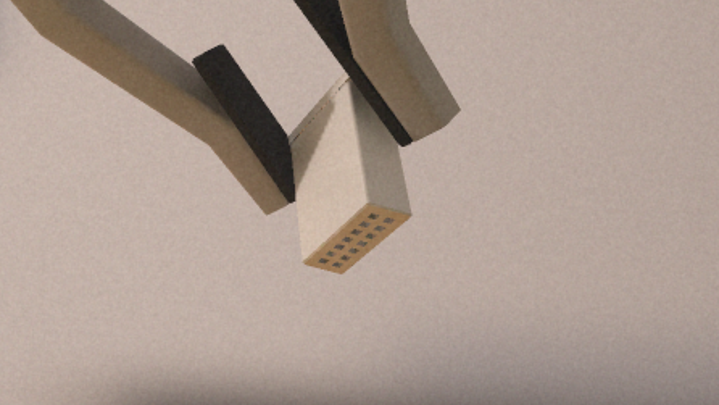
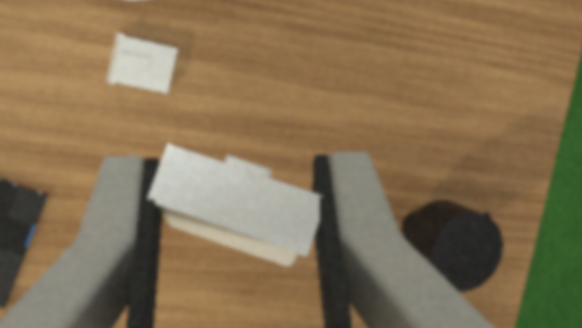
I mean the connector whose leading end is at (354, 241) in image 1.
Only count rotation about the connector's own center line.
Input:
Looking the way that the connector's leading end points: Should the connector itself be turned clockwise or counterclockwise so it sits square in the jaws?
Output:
counterclockwise
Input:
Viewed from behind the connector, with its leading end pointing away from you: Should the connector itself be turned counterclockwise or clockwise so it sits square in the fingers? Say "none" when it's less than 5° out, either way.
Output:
counterclockwise
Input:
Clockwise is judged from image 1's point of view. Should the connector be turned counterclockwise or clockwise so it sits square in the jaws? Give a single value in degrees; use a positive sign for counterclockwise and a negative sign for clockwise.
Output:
-19.9
